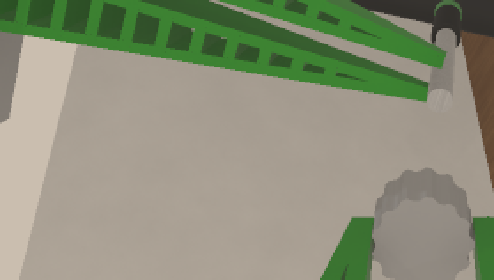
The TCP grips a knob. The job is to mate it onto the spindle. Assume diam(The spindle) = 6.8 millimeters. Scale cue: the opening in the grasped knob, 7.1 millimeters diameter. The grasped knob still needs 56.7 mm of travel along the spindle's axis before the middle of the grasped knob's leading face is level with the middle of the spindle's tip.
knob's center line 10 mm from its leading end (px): (422, 235)

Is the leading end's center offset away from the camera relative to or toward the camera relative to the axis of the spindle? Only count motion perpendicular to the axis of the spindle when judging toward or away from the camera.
away

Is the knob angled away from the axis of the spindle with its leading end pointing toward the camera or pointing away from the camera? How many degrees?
away, 3 degrees

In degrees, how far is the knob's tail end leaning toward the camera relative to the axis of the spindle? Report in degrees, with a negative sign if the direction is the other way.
3
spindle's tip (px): (439, 100)

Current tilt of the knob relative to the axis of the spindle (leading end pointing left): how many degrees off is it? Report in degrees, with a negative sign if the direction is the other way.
3
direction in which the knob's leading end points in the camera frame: [-0.03, -0.26, 0.97]
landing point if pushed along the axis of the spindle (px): (434, 111)

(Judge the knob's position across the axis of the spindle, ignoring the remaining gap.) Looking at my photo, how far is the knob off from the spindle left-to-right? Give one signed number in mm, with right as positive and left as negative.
-1.3 mm

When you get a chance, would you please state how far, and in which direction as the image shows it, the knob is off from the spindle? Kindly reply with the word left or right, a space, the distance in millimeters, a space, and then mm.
left 1.3 mm
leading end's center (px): (422, 212)
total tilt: 4 degrees
